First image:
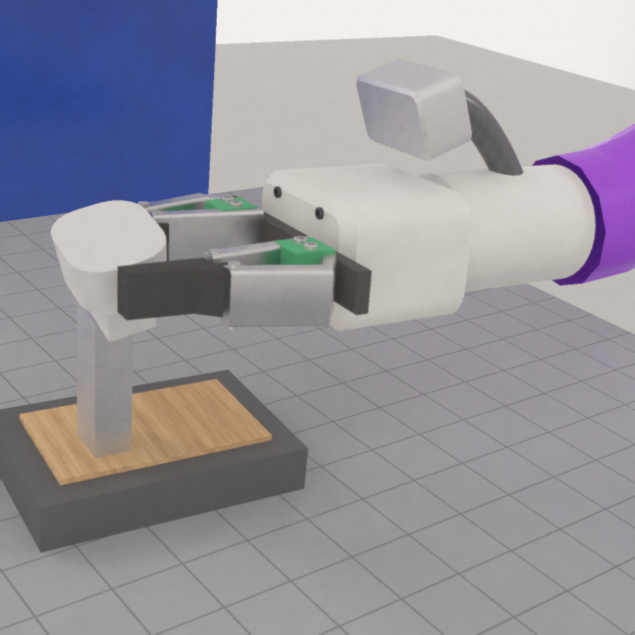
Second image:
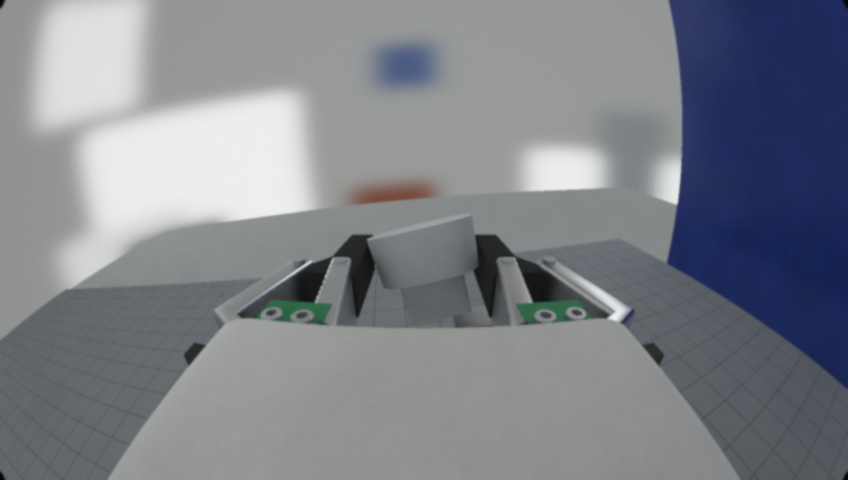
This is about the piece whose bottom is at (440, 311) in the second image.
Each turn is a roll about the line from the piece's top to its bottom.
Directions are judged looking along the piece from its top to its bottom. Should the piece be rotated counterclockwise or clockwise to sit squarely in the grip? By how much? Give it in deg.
Counterclockwise, 2 degrees
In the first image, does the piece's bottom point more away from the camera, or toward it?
Away
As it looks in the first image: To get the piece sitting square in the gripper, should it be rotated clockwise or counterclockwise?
Counterclockwise
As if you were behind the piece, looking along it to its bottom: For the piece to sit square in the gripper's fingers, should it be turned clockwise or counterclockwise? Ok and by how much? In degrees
Counterclockwise, 2 degrees
